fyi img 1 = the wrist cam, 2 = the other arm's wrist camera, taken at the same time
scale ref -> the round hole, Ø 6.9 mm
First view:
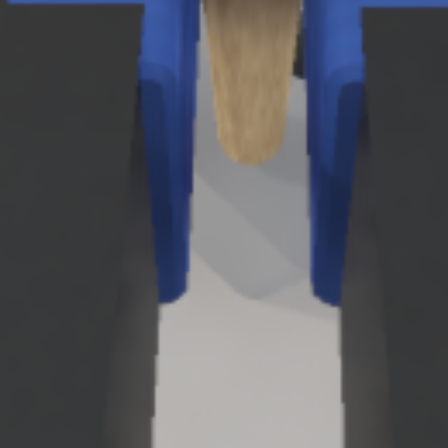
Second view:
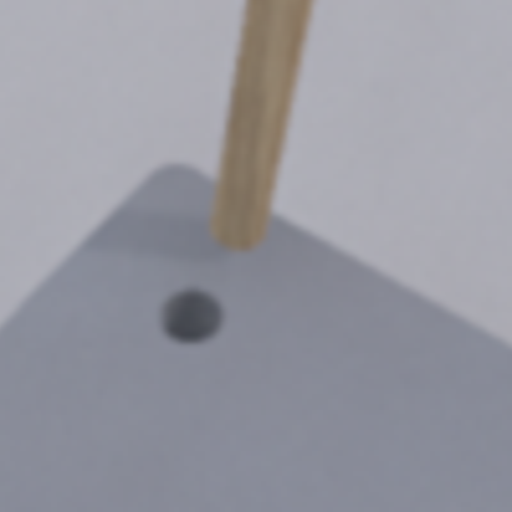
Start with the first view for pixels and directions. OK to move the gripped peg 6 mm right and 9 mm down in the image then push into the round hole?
No. That move goes the wrong way. Swing the gripped peg's upper end 8° right, pivoting on its tip. Shift the gripped peg 6 mm right and 9 mm up in the image. Then push it straight in.
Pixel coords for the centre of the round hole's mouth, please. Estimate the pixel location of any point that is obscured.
(307, 45)
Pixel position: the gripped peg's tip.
(250, 131)
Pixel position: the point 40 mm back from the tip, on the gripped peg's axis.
(251, 16)
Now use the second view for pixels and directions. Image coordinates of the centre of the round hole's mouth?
(191, 316)
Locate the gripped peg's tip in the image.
(238, 228)
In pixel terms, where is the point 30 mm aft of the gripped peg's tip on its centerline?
(273, 33)
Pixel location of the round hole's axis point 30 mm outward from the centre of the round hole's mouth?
(177, 130)
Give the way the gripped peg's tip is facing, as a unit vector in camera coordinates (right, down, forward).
[-0.08, 0.63, 0.77]
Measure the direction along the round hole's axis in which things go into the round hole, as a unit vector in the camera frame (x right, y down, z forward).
[0.05, 0.64, 0.77]
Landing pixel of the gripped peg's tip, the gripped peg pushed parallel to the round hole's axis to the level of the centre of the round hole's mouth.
(238, 243)
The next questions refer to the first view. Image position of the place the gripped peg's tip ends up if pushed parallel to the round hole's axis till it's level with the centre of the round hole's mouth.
(247, 136)
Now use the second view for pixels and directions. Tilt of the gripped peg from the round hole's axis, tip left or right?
left
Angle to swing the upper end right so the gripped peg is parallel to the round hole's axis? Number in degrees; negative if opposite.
-8
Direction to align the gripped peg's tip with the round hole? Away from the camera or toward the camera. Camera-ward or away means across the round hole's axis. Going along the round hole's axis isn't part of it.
toward
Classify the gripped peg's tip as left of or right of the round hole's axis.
right
